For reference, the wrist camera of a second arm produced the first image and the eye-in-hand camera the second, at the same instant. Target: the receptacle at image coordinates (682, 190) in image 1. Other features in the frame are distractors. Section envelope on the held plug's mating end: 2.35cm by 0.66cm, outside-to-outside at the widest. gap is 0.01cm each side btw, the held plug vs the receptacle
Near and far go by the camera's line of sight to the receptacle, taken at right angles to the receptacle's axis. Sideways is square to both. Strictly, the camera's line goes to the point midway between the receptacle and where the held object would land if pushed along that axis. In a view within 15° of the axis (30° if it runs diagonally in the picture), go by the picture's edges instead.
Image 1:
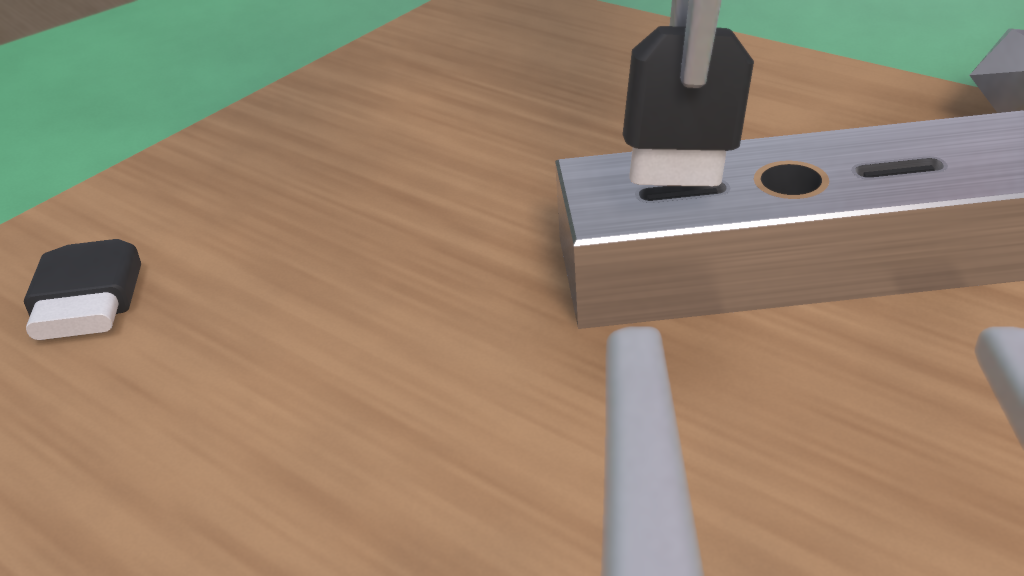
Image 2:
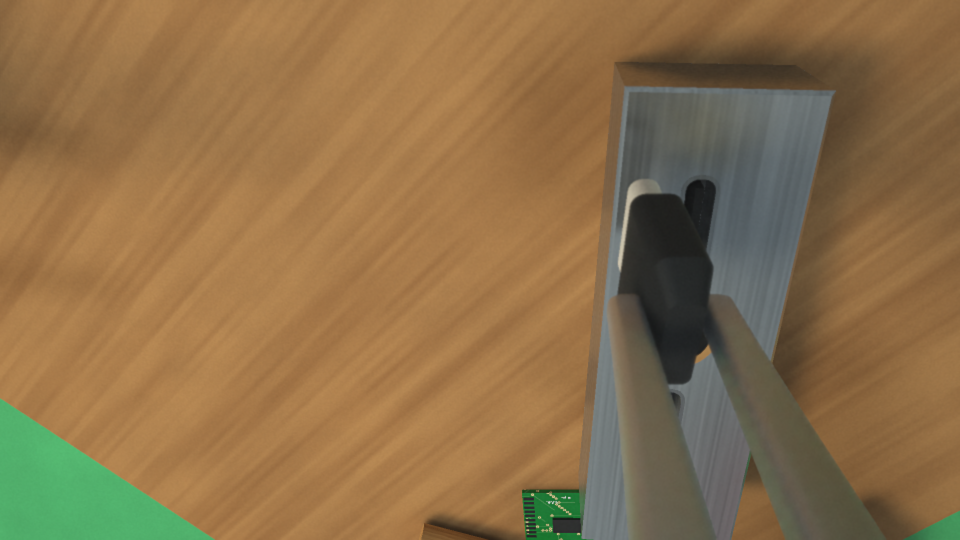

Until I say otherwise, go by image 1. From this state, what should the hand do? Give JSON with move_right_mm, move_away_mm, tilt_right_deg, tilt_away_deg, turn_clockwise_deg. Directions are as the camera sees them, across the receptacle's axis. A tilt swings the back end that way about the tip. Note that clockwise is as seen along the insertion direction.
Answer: {"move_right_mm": 1.9, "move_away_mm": 15.8, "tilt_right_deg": -7, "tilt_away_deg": -7, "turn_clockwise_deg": 0}
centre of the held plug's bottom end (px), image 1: (675,180)
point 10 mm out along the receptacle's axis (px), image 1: (683,158)
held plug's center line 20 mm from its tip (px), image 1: (685,106)
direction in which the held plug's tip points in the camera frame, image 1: [-0.05, 0.86, 0.51]
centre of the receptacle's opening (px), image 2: (695,227)
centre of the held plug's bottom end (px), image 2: (637,227)
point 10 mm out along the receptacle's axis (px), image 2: (703,245)
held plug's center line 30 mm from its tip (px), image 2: (668,314)
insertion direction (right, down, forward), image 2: [0.09, -0.46, 0.89]
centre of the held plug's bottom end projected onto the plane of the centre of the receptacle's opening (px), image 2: (631,204)
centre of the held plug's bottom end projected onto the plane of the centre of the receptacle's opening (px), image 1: (674,223)
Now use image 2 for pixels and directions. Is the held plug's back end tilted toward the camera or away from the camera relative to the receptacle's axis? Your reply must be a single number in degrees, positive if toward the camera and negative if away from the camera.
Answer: -9
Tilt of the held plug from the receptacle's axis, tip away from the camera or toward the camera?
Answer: toward
